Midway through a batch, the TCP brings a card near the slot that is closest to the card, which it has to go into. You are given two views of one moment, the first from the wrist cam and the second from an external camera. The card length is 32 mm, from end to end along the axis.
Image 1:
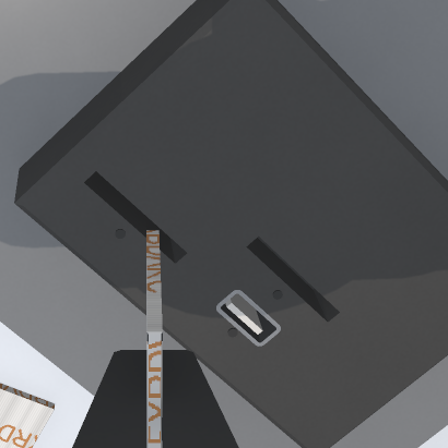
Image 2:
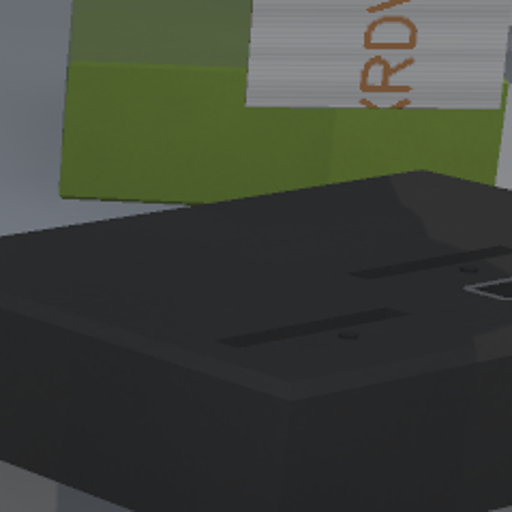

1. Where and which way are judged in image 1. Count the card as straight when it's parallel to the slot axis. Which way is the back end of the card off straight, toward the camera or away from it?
Toward the camera, by 3°.

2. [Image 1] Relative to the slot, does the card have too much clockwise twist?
Yes.

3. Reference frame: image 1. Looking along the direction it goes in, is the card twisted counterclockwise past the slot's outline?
No.

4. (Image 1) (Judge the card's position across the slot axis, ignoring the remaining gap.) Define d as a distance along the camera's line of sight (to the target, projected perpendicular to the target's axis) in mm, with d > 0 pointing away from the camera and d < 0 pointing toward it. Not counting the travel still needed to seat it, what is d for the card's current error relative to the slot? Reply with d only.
3.2

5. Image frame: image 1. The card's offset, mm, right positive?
1.0 mm

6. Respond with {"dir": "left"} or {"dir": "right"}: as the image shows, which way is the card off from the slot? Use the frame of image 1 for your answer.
{"dir": "right"}

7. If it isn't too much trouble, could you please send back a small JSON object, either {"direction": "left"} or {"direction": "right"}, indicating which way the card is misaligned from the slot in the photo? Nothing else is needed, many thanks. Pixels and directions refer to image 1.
{"direction": "right"}

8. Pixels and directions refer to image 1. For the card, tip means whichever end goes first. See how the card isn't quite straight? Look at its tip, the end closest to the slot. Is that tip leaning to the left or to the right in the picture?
Right

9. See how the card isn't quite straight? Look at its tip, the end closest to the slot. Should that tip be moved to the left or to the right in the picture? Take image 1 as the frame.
Left

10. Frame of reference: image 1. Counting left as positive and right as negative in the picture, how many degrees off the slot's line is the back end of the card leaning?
4°
